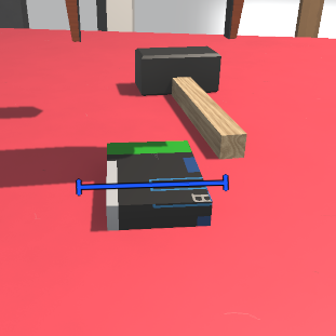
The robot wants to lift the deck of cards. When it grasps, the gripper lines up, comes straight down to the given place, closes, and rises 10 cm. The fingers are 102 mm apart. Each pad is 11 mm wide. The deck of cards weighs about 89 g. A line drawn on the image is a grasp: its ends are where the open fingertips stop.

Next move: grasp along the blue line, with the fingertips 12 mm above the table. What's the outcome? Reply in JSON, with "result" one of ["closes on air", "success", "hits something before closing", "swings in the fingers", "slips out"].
{"result": "success"}
